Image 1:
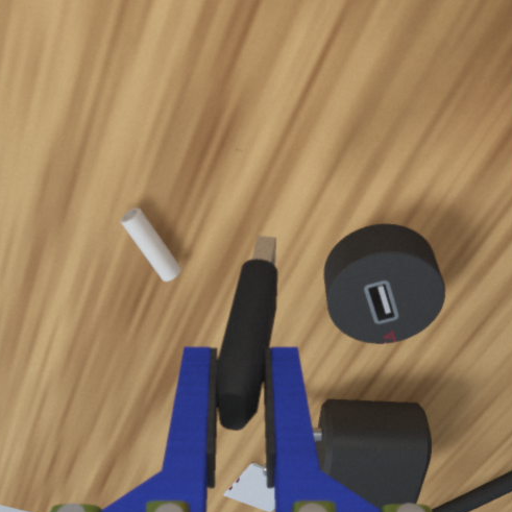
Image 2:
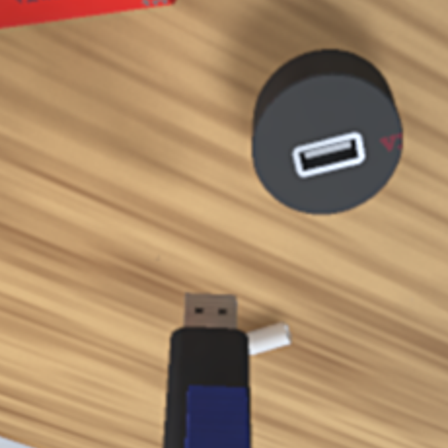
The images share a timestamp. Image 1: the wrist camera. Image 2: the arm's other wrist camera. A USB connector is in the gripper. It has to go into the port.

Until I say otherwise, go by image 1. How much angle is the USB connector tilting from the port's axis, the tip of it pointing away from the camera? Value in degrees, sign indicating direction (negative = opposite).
-2
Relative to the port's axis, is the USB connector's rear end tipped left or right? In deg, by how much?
left, 8 deg
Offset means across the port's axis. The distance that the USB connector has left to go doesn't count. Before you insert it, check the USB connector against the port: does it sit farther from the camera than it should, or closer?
Closer
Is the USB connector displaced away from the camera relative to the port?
No
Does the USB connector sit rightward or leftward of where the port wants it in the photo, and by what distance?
Leftward, 27.3 mm
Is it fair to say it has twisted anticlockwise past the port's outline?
No
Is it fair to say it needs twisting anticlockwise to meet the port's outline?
Yes
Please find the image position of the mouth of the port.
(381, 302)
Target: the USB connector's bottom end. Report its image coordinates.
(266, 256)
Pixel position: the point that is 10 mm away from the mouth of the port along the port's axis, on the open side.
(386, 326)
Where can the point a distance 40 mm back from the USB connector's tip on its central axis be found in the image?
(239, 378)
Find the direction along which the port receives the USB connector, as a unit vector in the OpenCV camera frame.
[0.02, -0.62, 0.78]
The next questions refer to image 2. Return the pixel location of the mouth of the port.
(328, 155)
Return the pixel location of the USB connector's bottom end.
(210, 299)
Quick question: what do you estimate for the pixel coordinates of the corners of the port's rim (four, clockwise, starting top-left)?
(297, 152), (355, 137), (359, 158), (302, 172)
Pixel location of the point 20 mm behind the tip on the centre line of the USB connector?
(209, 366)
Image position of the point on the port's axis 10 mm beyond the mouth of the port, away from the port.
(331, 177)
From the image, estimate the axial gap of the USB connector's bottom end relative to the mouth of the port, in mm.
11.7 mm
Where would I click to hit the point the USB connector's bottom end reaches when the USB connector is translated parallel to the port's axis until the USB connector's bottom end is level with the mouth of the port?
(213, 270)
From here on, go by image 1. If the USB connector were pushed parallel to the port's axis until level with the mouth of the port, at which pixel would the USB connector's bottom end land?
(266, 230)
